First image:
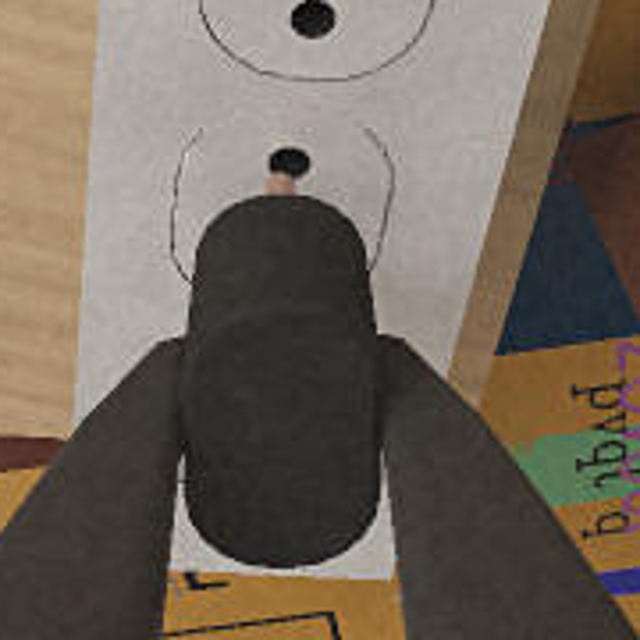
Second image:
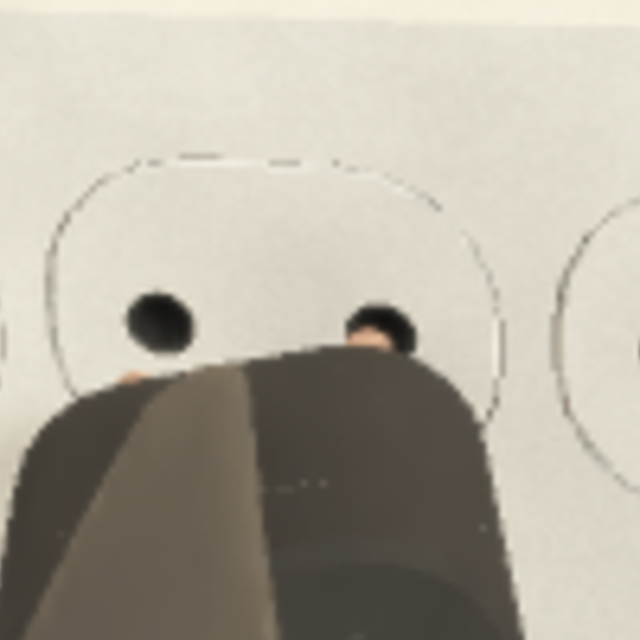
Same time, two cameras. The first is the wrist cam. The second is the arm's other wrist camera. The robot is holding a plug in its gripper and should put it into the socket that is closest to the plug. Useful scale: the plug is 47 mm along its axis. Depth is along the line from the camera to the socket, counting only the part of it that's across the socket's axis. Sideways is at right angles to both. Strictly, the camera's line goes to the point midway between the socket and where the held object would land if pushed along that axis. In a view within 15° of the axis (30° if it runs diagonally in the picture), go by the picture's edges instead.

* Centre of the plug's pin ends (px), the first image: [281, 246]
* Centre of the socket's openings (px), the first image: [281, 214]
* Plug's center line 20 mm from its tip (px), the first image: [281, 318]
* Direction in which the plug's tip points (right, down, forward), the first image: [-0.03, -0.34, 0.94]
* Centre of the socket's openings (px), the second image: [269, 330]
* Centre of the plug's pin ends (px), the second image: [252, 372]
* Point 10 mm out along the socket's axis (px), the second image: [241, 391]
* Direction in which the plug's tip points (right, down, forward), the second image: [-0.03, -0.34, 0.94]
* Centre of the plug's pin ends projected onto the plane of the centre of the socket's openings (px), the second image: [272, 328]
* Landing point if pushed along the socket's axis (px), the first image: [279, 213]
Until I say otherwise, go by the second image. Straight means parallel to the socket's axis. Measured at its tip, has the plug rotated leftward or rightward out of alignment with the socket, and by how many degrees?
Leftward, 11°
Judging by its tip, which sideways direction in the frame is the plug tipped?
Left
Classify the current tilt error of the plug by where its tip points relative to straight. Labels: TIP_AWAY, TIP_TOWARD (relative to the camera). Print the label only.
TIP_AWAY
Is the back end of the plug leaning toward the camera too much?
Yes
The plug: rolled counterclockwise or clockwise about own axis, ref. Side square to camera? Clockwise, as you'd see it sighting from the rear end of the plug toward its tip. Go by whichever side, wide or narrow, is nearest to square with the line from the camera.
Counterclockwise
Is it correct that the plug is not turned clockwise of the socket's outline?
Yes
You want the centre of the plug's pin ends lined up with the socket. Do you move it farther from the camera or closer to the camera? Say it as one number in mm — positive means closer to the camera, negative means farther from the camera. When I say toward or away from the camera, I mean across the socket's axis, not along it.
0
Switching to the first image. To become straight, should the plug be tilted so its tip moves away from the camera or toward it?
It should be tilted so its tip moves toward the camera.
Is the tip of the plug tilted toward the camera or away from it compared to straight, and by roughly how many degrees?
Away from the camera, 14°
